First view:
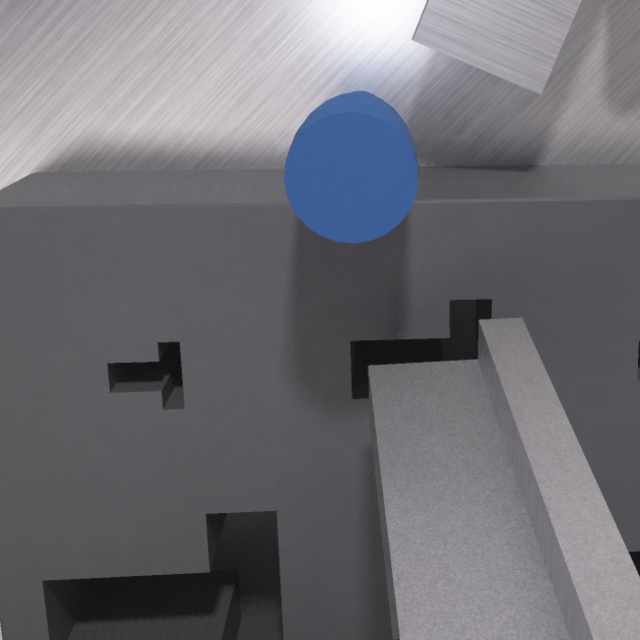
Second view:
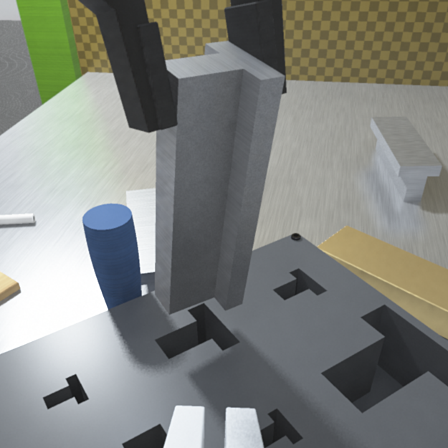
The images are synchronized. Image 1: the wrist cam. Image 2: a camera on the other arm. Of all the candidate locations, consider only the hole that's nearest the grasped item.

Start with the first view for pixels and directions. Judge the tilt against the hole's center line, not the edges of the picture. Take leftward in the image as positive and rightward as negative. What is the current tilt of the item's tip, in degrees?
3°
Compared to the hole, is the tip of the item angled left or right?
Left.
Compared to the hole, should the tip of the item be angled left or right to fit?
Right.
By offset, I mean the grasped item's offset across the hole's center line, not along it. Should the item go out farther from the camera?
Yes
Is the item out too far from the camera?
No
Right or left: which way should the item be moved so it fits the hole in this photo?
left
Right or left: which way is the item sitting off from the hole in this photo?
right
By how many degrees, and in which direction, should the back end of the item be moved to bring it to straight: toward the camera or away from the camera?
8°, toward the camera
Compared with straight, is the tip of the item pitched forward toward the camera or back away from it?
The tip is pitched forward toward the camera.
